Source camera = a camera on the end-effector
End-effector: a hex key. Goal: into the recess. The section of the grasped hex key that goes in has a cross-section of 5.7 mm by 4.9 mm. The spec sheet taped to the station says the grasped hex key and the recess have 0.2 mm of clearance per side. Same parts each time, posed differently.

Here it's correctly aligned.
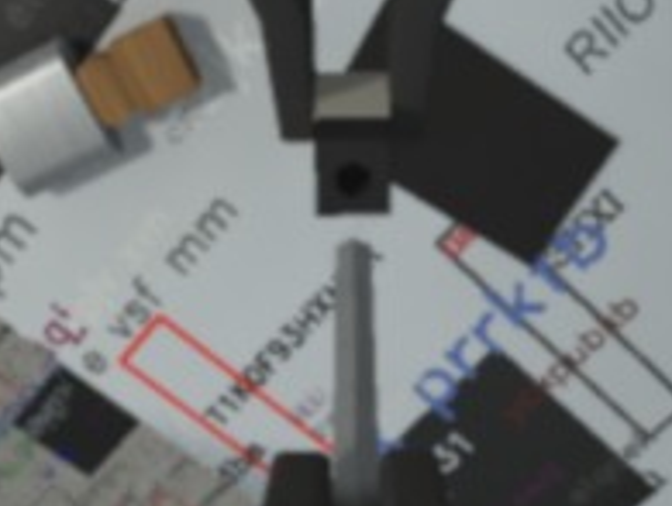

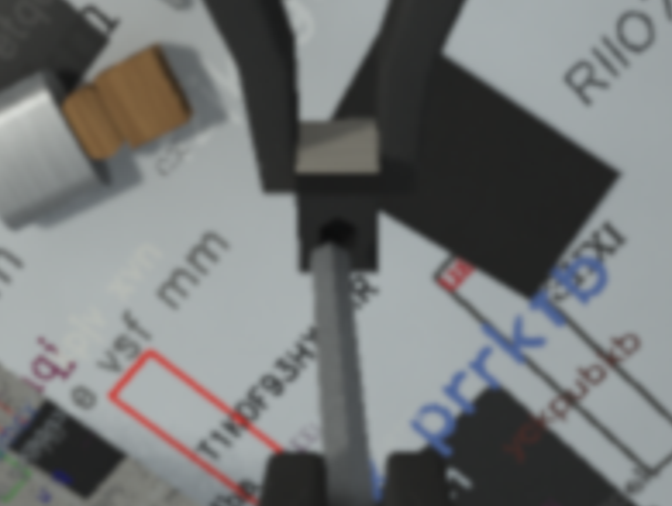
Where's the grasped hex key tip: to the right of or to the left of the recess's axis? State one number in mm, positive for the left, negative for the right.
+1.1
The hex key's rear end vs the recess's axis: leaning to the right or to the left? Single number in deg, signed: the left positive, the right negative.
-3
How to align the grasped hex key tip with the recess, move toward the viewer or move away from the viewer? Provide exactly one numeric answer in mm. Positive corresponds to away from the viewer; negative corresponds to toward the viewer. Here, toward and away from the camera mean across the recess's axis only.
-0.4
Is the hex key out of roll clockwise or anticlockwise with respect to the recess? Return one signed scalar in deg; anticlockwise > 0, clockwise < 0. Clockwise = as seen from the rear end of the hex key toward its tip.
-4
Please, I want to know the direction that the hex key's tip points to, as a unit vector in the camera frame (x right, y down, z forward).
[-0.07, -0.69, 0.72]

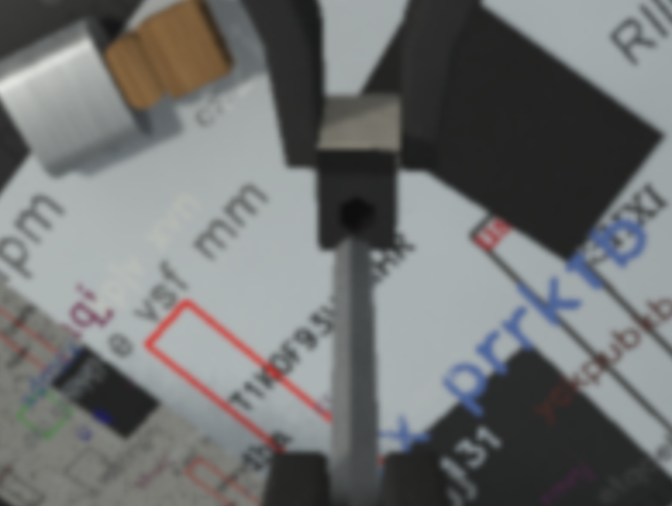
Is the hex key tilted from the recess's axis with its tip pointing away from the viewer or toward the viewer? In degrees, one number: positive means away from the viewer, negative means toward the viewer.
+2
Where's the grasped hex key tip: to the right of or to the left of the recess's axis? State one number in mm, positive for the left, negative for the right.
0.0
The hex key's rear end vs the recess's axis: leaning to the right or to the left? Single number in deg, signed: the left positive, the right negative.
-3
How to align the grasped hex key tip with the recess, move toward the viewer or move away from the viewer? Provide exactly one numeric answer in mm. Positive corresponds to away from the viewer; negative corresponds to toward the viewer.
+0.1
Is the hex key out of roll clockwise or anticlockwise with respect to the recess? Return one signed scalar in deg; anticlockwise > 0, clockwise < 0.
+12
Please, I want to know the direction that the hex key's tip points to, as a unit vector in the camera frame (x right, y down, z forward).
[-0.02, -0.70, 0.71]

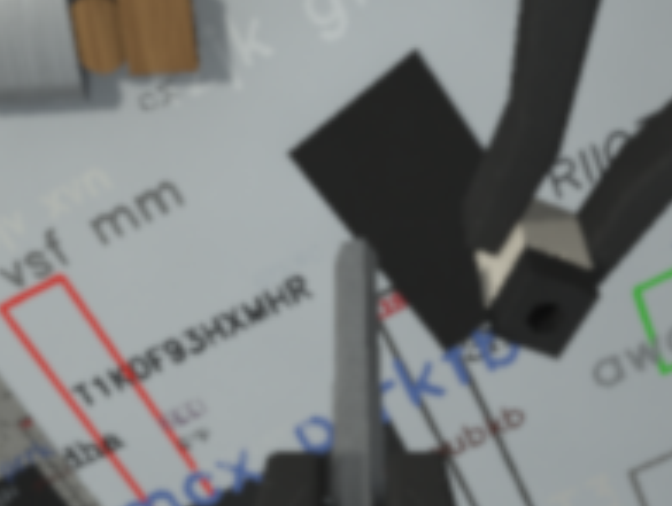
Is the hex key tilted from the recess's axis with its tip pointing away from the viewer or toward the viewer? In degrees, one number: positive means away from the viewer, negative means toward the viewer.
0
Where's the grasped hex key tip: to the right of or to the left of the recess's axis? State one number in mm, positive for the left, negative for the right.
+25.4
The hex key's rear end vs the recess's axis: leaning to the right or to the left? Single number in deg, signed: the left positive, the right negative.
0
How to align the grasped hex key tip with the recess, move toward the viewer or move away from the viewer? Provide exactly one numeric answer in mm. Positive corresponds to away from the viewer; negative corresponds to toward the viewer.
+17.3
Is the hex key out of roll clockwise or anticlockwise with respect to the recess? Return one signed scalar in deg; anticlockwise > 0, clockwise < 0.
0
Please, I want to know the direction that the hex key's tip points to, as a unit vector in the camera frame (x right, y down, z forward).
[-0.02, -0.70, 0.71]

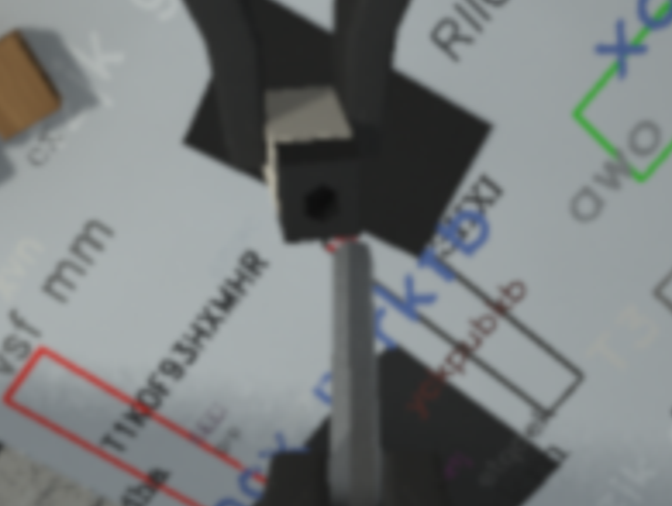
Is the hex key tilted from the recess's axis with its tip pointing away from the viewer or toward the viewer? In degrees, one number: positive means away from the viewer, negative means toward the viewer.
+3
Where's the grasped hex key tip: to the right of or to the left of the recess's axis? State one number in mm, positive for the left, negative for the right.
-1.7
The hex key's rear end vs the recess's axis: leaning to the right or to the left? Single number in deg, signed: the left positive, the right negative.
+10
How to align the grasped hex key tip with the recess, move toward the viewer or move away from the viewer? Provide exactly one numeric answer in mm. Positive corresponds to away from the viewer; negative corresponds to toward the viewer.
-1.7
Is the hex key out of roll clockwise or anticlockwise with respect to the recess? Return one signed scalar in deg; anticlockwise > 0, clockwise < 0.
+13
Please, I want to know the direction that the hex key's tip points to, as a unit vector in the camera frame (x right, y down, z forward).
[-0.02, -0.70, 0.71]

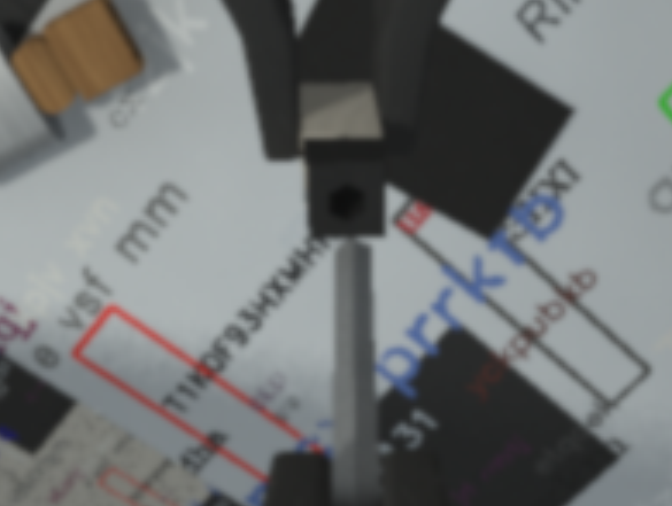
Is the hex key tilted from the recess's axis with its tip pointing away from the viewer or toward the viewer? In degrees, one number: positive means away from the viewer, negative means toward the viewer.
+3
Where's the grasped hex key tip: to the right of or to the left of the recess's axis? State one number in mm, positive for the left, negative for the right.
+0.1
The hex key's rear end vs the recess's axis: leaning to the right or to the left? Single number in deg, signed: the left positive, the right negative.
+4
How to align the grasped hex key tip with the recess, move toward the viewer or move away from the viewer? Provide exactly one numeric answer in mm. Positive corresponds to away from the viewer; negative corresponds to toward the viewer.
0.0
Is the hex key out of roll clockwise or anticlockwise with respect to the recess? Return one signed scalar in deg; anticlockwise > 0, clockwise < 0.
+2
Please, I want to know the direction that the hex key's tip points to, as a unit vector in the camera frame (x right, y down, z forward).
[-0.02, -0.70, 0.71]

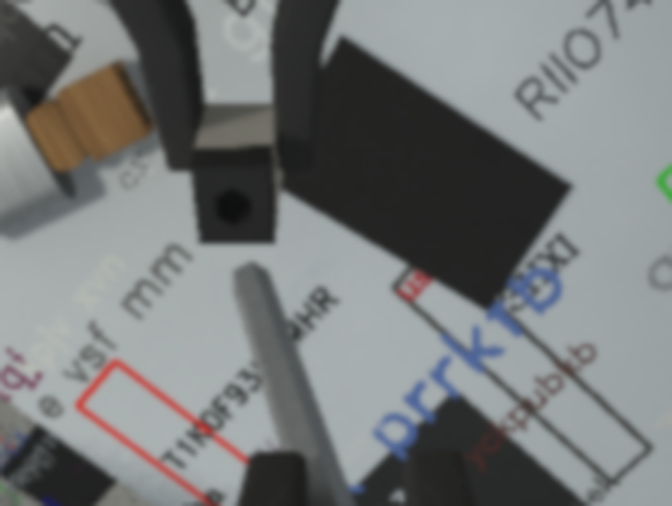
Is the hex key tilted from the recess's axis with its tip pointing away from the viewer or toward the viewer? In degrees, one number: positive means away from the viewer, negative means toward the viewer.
+4
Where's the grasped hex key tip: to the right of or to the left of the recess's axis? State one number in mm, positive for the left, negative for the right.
-3.9
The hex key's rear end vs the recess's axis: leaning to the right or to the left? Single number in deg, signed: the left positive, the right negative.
-13
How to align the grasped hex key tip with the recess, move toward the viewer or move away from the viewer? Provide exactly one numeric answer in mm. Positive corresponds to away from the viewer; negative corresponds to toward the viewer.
-1.3
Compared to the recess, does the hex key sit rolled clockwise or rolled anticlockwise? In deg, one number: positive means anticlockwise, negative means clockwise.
-8
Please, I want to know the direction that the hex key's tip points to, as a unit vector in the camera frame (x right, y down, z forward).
[-0.25, -0.64, 0.73]

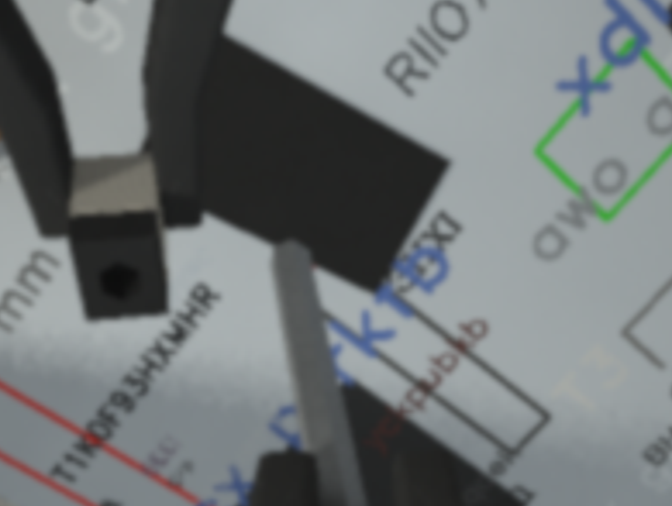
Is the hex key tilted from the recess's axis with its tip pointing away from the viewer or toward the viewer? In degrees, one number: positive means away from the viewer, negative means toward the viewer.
0
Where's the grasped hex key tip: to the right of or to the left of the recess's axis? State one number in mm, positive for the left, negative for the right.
-22.9
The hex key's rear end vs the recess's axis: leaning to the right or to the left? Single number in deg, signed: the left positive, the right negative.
0
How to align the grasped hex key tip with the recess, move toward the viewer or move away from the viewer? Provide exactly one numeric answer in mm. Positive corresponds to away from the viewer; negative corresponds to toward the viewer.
+2.9
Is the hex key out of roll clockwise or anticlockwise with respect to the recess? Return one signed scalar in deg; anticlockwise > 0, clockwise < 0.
-10
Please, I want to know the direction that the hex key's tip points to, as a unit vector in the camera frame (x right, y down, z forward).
[-0.16, -0.69, 0.70]
